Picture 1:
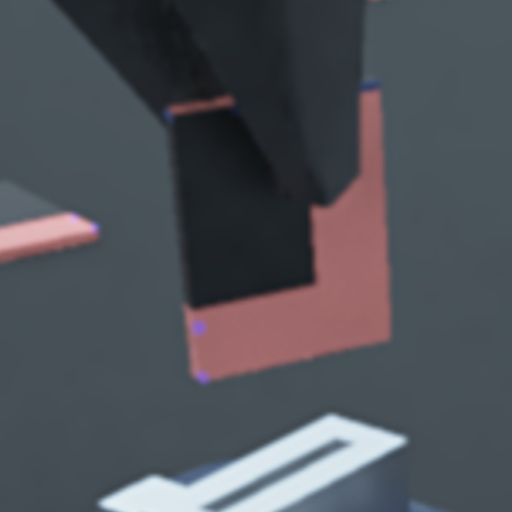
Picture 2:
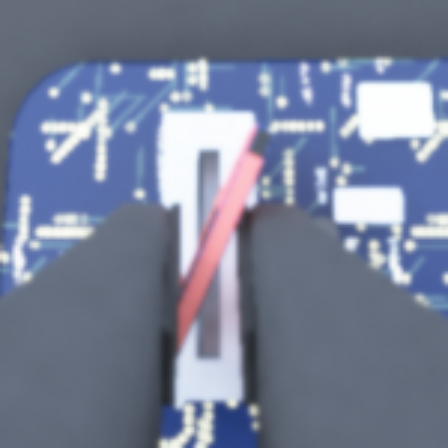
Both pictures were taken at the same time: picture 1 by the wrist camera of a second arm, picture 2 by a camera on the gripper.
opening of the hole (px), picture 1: [278, 474]
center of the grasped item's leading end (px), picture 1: [293, 357]
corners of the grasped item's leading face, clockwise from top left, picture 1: [192, 375], [382, 332], [390, 339], [199, 383]
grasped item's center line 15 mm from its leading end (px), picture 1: [284, 238]
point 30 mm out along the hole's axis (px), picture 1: [259, 232]
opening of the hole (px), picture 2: [208, 250]
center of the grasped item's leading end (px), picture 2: [213, 228]
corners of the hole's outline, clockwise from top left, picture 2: [196, 147], [220, 147], [220, 359], [194, 359]
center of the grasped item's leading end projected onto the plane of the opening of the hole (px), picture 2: [221, 231]
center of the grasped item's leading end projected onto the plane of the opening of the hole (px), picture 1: [302, 472]

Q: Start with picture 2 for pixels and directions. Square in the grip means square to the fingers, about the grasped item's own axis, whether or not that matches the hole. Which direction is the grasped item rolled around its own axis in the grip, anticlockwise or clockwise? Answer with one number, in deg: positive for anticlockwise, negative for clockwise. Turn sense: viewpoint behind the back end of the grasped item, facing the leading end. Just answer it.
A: -25.8

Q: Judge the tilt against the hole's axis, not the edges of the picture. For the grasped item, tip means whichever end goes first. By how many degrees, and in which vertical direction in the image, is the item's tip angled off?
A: 4.7° up

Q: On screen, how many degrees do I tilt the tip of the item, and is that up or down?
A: 4.7°, down

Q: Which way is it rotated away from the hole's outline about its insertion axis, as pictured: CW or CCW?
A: CW

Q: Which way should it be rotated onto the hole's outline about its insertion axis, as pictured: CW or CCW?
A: CCW

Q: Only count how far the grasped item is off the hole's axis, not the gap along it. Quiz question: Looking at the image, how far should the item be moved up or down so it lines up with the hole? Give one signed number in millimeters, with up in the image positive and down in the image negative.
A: -2.2 mm

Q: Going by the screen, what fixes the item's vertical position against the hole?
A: Bring it lower

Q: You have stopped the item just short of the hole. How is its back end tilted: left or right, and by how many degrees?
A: Right, 4.1°

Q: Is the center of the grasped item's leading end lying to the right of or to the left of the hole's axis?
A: right

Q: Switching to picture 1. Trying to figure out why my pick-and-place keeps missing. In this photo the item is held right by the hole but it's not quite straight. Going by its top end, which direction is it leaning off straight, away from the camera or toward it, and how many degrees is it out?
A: Toward the camera, 6.2°

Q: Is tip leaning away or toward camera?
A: away
